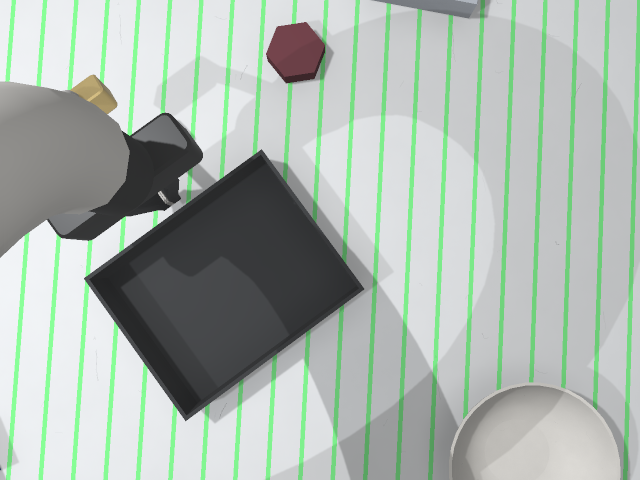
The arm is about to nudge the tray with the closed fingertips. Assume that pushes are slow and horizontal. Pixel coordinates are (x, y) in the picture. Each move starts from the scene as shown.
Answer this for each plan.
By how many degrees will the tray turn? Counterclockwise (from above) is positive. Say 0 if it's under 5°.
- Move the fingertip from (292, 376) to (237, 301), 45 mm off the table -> 0
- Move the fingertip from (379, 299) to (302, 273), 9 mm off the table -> 15
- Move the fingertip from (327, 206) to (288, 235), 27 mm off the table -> 0
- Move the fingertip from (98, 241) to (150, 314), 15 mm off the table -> 22
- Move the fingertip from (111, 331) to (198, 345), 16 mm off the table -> 19
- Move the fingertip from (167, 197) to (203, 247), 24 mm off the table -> 0
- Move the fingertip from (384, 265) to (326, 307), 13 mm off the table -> -15
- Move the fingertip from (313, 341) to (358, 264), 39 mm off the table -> 12
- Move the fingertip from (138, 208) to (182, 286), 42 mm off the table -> 15
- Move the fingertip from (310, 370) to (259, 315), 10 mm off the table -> 0
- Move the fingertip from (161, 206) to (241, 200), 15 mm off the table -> -16
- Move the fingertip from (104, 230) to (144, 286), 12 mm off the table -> 13
